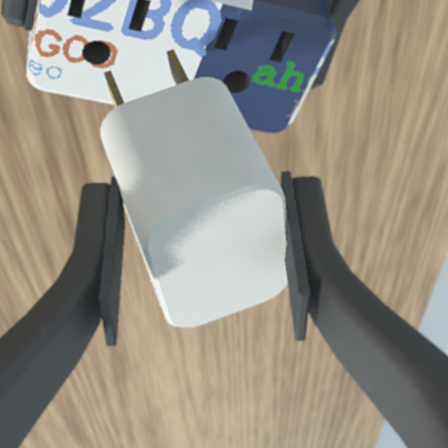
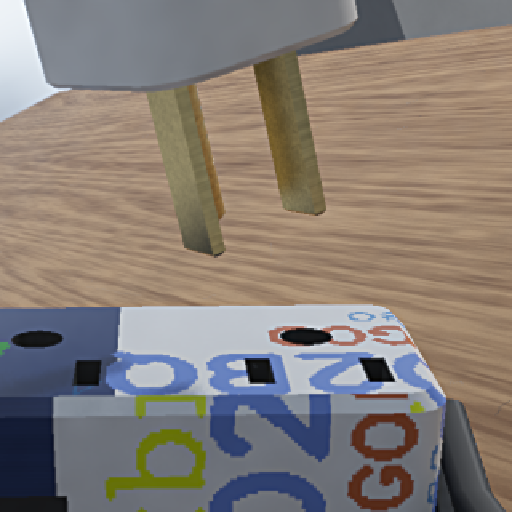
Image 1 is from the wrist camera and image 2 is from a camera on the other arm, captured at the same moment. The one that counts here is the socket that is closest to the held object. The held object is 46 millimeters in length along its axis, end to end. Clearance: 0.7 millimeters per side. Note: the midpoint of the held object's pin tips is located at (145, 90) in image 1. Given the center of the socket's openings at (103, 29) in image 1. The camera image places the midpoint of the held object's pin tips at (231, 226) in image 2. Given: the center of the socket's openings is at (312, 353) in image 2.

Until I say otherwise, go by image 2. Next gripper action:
Swing the held object's rear end 14° to the right, pivoting on its leading end. Twist it 27° clockwise, as seen from its rear end. Shift the held object 9 mm to the right and 2 mm nearer to the camera. Then guide it straight in.
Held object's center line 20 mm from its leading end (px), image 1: (176, 159)
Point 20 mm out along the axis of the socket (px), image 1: (105, 88)
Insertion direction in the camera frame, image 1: [-0.09, -0.73, 0.68]
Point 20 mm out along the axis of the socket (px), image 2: (321, 175)
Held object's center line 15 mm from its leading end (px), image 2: (200, 89)
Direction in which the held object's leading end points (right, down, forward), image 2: [0.25, 0.88, 0.42]
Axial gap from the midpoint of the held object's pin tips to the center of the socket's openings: 14 mm
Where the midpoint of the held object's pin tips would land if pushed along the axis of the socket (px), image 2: (229, 345)
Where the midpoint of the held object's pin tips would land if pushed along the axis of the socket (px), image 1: (142, 50)
